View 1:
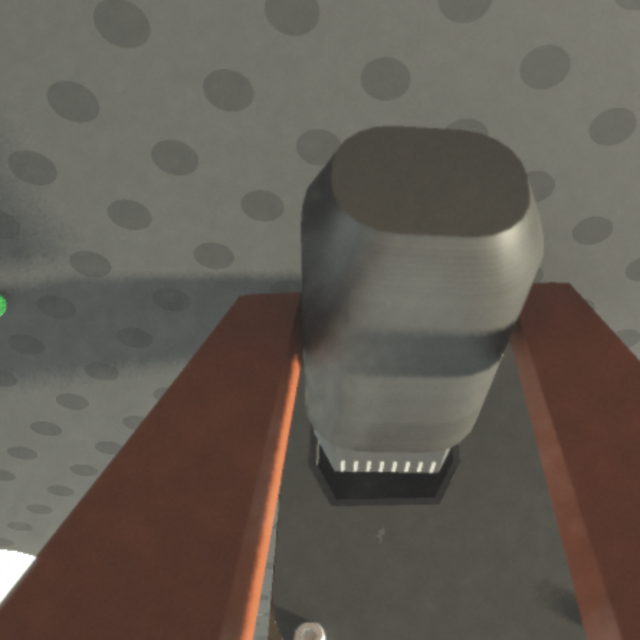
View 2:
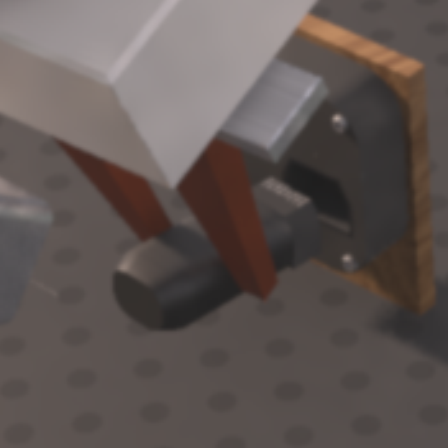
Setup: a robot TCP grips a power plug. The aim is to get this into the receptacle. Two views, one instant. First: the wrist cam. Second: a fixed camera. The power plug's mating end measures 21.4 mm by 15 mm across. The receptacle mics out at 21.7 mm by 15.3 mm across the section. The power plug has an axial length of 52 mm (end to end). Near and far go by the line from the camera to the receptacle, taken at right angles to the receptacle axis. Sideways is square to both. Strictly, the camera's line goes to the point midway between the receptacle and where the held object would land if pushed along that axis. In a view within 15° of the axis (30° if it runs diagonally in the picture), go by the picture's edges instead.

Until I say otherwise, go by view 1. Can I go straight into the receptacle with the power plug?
Not yet. Tilt the power plug's tail end 4° left and 4° farther from the camera, pivoting on its tip. Then slide it straight in.
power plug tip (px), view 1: (386, 425)
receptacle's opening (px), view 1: (384, 453)
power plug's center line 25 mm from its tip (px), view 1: (402, 336)
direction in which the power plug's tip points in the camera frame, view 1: [-0.10, 0.57, 0.81]
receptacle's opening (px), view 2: (316, 194)
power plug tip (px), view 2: (292, 212)
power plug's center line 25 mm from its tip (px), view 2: (219, 253)
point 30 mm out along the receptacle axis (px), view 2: (237, 253)
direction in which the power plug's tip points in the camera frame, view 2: [0.67, -0.39, 0.63]
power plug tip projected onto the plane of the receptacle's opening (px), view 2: (315, 194)
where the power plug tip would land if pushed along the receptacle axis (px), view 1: (385, 453)
